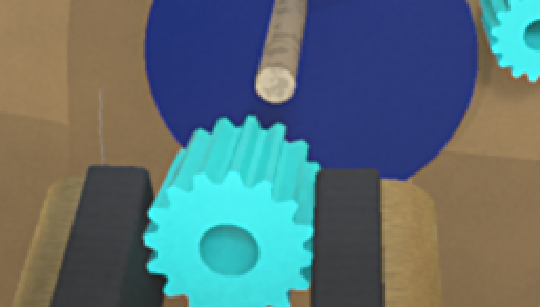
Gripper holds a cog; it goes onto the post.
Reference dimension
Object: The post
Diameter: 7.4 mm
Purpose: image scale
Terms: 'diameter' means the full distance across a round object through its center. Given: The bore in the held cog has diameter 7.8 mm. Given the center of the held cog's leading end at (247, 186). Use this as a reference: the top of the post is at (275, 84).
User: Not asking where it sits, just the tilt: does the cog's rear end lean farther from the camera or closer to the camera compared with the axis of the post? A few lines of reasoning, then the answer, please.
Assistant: Leading end at (247, 186)
20 mm back along its center line: (229, 248)
If it were straight, that would be at (231, 263)
The difference has a component of 13.8 px closer to the camera
At about 6.17 px/mm, that's 13.8 / 6.17 = 2.2 mm
Its rear end leans asin(2.2 / 20) = 6° that way, so its leading end points farther from the camera
Final answer: closer
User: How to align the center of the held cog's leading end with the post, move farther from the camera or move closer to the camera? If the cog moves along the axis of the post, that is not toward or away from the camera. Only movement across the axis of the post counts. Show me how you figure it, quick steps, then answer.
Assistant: Leading end at (247, 186), post at (275, 84)
Gap along the axis ≈ 43.5 mm
Pushed straight on, it lands at (271, 68)
Its miss has a component of 15.2 px closer to the camera
Scale that way ≈ 4.76 px/mm
Offset = 15.2 / 4.76 = 3.2 mm
Final answer: farther
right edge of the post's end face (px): (294, 88)
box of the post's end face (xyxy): [256, 67, 294, 102]
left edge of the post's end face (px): (256, 80)
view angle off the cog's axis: 25 degrees
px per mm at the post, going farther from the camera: 4.7
